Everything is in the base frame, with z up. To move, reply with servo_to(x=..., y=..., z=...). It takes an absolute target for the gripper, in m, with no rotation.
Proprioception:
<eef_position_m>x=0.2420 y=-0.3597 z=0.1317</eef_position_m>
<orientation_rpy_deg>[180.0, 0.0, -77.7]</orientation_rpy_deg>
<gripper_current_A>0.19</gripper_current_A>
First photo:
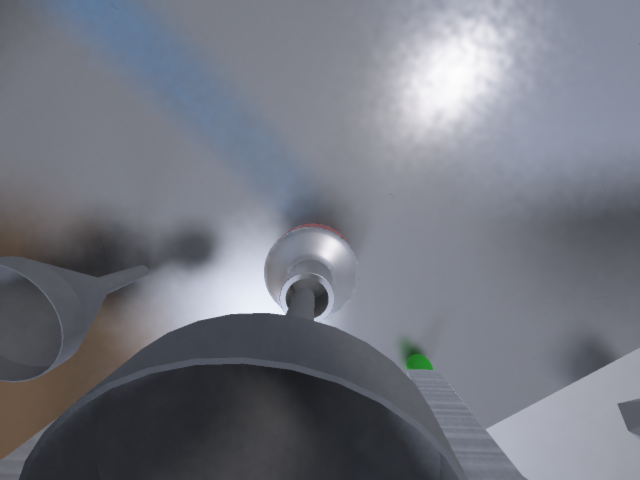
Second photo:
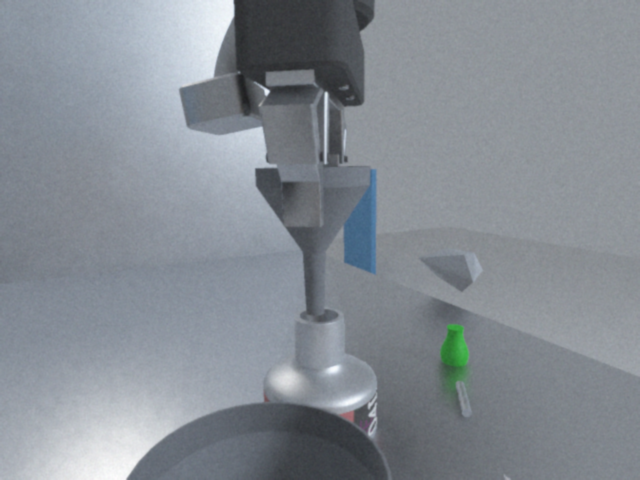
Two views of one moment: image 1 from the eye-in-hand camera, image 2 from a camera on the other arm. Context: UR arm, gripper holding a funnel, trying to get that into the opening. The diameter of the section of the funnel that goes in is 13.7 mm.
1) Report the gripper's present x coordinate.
0.2420
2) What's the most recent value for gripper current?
0.19 A
